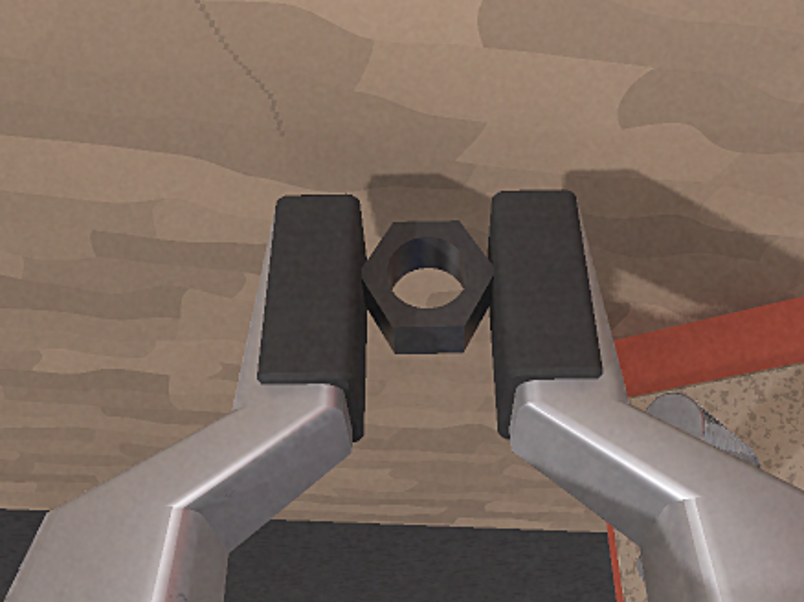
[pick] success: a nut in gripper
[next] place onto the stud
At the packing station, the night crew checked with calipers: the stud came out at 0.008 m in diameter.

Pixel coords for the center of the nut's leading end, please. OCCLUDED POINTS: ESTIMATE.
(428, 301)
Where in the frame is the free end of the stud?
(672, 423)
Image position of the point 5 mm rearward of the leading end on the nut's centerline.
(427, 279)
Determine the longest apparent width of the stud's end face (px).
65
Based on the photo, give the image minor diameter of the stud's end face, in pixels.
61
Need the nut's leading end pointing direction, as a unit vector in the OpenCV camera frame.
[0.02, 0.64, 0.77]
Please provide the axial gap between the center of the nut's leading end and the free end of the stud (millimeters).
29.6
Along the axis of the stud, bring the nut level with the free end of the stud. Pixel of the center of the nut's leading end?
(542, 377)
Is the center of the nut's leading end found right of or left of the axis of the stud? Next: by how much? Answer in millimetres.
16.7 mm left
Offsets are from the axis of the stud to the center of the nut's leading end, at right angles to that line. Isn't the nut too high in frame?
Yes
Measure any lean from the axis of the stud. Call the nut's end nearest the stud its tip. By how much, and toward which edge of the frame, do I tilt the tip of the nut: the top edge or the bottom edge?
4° toward the top edge
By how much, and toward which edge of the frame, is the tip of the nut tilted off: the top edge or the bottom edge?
4° toward the bottom edge
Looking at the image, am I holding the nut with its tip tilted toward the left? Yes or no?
Yes
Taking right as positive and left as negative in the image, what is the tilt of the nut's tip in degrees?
-31°
